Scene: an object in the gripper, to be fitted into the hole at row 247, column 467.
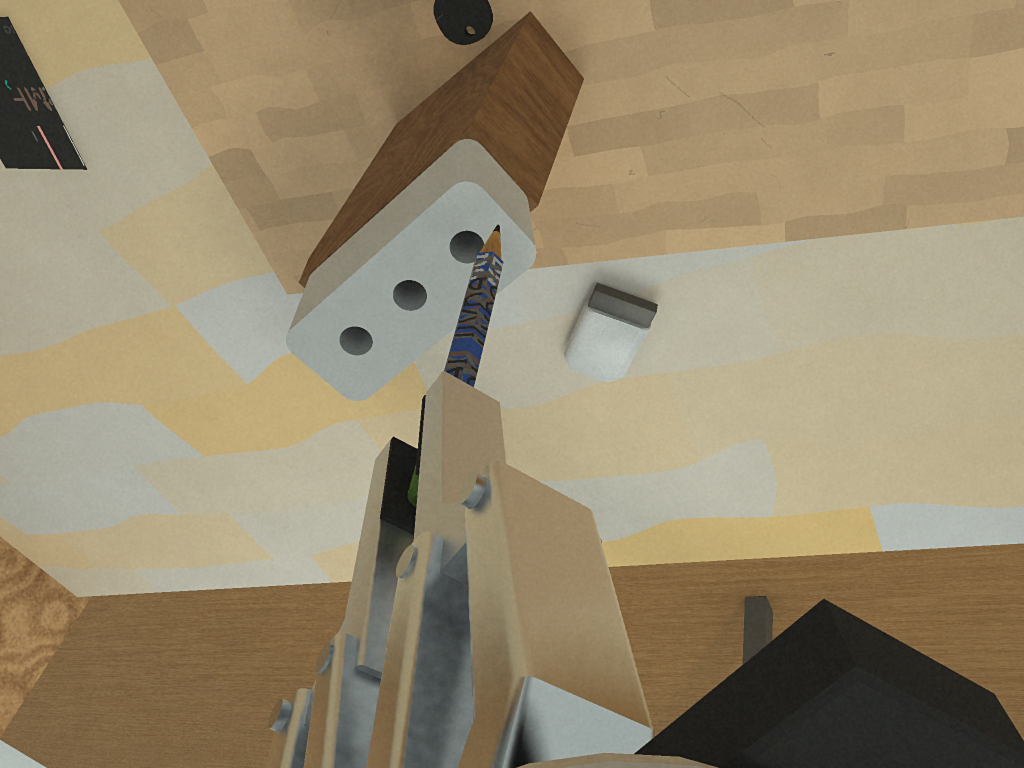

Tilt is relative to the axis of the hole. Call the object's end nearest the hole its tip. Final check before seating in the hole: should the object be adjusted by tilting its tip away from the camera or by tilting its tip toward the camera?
It should be adjusted by tilting its tip 13° away from the camera.
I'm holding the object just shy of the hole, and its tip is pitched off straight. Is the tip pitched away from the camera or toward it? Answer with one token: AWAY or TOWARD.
TOWARD
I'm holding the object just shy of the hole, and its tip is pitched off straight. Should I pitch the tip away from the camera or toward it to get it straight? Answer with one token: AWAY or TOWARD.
AWAY
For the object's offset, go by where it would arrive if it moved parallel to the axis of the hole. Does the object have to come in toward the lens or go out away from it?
out
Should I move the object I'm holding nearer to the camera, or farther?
I should move it farther.
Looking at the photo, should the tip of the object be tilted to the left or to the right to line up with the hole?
To the left.
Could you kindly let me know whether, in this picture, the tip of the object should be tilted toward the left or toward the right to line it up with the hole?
The tip should be tilted toward the left.
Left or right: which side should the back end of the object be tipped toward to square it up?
Right
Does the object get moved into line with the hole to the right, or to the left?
left
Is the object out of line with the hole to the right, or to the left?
right
